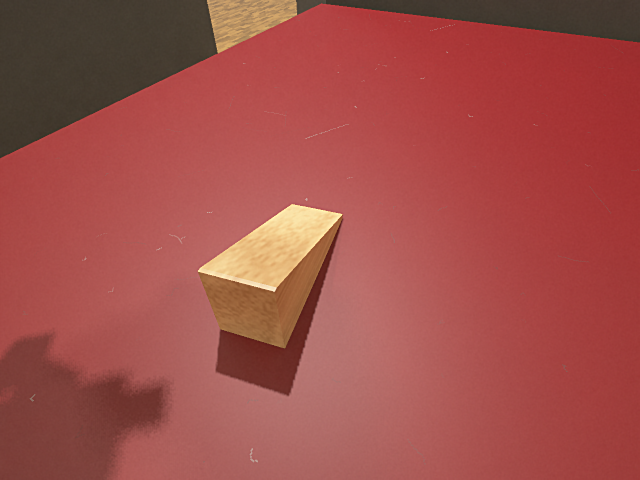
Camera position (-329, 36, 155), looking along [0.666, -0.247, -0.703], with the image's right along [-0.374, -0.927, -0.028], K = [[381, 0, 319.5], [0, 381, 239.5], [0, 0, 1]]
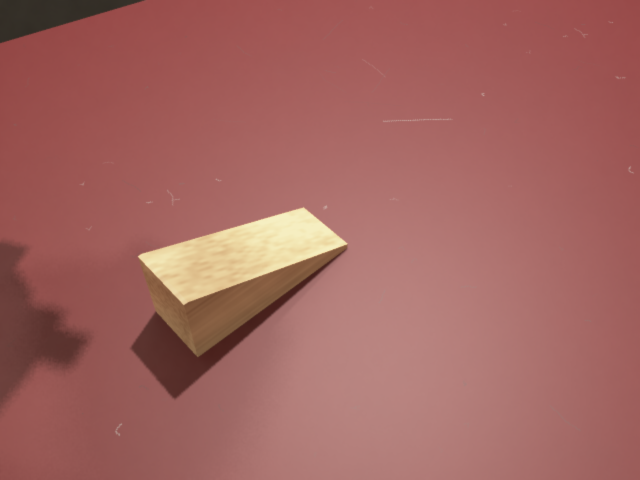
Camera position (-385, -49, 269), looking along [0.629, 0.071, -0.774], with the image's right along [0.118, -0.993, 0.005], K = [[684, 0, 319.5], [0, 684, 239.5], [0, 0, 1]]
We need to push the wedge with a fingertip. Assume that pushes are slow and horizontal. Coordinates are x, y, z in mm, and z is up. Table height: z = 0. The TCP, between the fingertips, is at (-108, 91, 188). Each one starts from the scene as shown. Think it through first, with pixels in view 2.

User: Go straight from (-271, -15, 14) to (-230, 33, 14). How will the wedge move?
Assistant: Center of mass: (230, 275)
Path: (264, 417) to (174, 319)
Looking along the push, its line passes 33 mm left of the center of mass.
Pushing on the left turns it clockwise.
Answer: It slides, and turns clockwise by about 25° (seen from above).

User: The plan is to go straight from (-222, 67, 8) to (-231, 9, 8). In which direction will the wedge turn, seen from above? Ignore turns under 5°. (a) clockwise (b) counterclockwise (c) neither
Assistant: Center of mass: (230, 275)
Path: (108, 303) to (228, 333)
Looking along the push, its line passes 26 mm right of the center of mass.
Pushing on the right turns it counterclockwise.
Answer: b
